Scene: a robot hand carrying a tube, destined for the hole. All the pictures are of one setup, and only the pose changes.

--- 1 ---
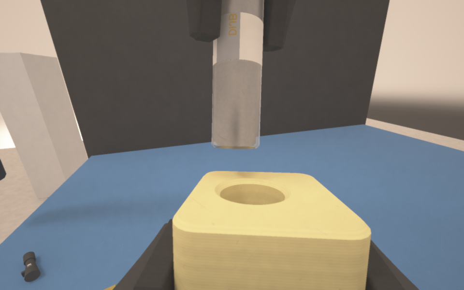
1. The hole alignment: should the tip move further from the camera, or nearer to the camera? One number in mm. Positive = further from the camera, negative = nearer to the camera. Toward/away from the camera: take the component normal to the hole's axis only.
-13.4
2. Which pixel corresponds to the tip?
(235, 147)
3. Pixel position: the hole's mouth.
(252, 189)

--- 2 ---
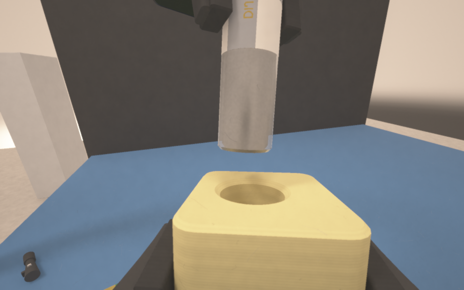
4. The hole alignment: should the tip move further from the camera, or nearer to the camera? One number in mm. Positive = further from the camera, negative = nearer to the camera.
-5.1
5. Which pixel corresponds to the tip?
(244, 149)
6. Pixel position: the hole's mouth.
(252, 189)

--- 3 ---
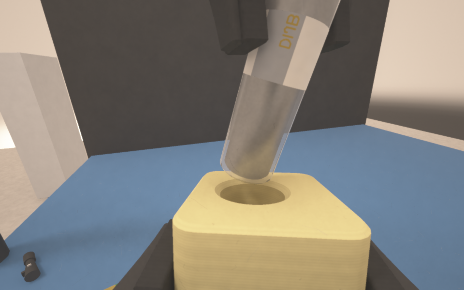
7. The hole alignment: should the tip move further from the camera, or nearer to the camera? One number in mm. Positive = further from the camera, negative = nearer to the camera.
-4.1
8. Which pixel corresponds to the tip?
(245, 169)
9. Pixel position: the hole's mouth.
(252, 189)

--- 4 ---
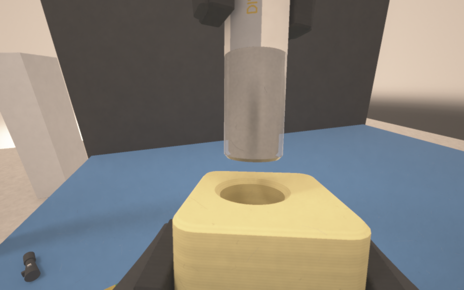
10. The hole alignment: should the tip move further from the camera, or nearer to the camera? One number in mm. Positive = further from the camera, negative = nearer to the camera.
0.0
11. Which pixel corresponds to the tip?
(252, 156)
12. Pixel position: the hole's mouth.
(252, 189)
